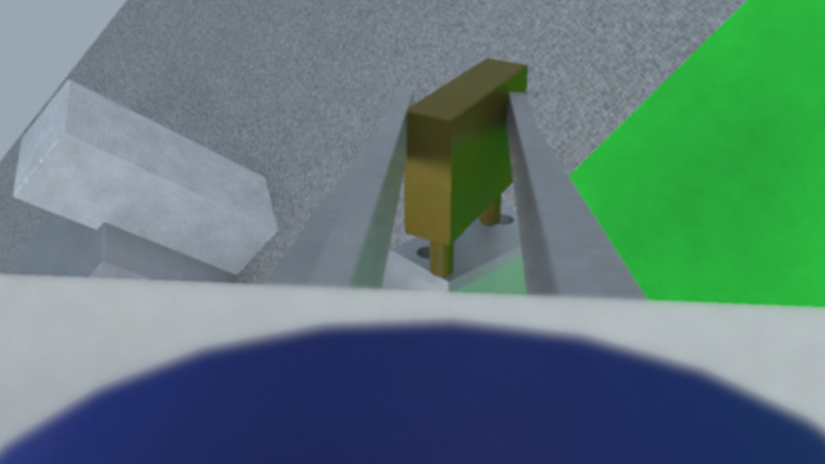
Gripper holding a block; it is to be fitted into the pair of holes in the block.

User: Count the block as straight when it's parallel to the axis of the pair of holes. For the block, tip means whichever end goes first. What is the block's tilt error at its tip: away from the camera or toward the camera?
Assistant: The tip is off by 3° away from the camera.
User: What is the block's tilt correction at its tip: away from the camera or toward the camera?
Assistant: The tip needs 3° toward the camera.
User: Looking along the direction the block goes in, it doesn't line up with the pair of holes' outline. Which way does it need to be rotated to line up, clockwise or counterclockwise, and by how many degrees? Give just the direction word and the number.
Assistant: clockwise 18
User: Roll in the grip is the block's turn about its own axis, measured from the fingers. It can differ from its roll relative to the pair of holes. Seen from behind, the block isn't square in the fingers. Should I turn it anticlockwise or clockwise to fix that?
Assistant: anticlockwise
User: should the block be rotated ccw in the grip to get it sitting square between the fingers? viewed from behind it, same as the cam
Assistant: yes
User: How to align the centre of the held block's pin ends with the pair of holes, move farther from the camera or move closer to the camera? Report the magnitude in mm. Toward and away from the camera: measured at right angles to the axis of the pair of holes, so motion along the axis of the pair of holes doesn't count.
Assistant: 8 mm farther
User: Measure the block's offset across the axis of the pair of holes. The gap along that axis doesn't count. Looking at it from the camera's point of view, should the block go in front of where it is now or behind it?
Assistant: behind
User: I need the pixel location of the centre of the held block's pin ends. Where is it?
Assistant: [467, 245]
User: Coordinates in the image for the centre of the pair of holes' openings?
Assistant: [467, 235]
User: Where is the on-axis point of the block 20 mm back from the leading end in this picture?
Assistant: [468, 177]
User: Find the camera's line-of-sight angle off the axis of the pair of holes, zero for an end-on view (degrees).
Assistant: 62
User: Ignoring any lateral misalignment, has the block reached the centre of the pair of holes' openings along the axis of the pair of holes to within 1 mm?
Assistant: Yes
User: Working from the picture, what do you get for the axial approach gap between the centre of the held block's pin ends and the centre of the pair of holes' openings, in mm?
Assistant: 1
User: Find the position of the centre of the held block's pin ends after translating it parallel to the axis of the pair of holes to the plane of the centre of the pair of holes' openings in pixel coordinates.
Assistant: [466, 248]
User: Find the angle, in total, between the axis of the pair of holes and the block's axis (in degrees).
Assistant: 3
